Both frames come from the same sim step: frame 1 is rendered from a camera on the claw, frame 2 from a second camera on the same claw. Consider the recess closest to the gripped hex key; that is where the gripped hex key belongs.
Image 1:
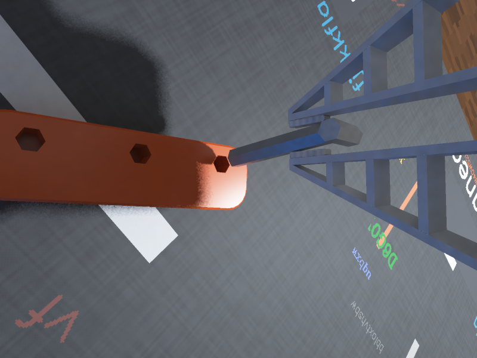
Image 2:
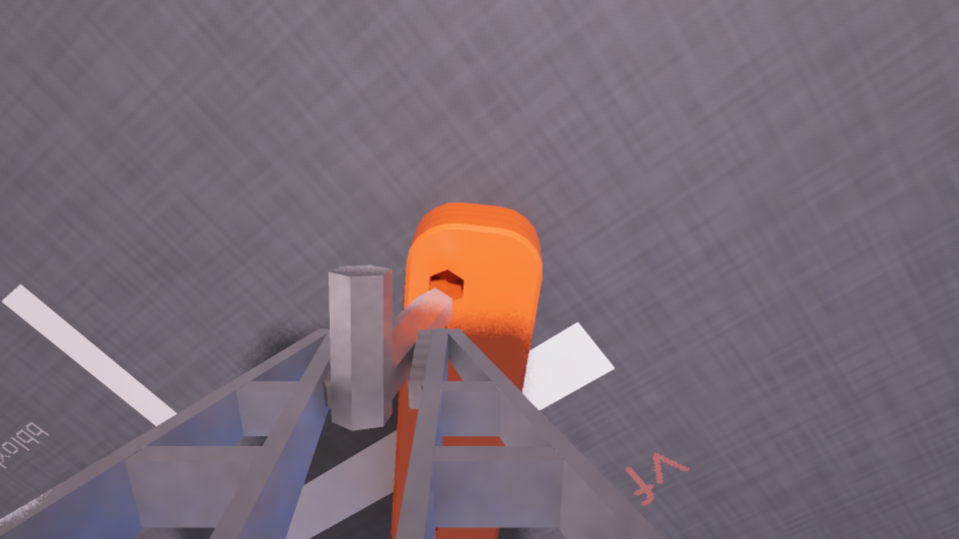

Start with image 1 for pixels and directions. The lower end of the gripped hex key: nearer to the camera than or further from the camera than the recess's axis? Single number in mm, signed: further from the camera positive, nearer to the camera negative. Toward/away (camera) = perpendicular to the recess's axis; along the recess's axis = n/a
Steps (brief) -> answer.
Image 1: tip at [232, 158], recess at [221, 164]
Image 2: tip at [435, 306], recess at [446, 287]
Let g be the gap along the axis, d the offset away from image 1's camera, and s the offset downward in image 1
s ≈ -1.4 mm
In image 1 it looks 4.9 mm out along the axis: 0.52 g + 0.85 d + 0.01 s = 4.9
In image 2 it looks 4.2 mm out along the axis: 0.49 g - 0.83 d - 0.28 s = 4.2
Solving: g = 8.6 mm, d = 0.5 mm
Answer: 0.5

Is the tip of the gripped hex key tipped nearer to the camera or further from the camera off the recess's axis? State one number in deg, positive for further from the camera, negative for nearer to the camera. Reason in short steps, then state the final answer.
Tip at [232, 158]
30 mm back along its center line: [296, 141]
If it were straight, that would be at [281, 149]
The difference has a component of 19.1 px further from the camera
At about 2.15 px/mm, that's 19.1 / 2.15 = 8.9 mm
Its back end leans asin(8.9 / 30) = 17° that way, so its tip points nearer to the camera
Answer: -17

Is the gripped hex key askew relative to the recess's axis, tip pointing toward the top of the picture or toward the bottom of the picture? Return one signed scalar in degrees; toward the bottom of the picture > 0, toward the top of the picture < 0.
4

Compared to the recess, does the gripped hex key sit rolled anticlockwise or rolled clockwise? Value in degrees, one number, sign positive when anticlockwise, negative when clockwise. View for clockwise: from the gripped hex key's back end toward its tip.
6

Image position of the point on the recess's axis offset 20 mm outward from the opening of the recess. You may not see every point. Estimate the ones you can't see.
[248, 159]

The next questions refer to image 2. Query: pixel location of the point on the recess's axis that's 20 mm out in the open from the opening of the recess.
[437, 340]

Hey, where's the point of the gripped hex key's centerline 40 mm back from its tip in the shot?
[371, 378]

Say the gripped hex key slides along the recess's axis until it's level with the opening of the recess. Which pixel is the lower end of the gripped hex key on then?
[439, 285]

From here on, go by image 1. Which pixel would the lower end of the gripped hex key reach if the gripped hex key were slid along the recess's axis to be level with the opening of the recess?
[222, 160]

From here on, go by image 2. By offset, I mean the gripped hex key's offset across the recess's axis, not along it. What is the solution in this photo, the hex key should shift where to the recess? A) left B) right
B

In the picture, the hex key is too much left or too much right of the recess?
Too much left
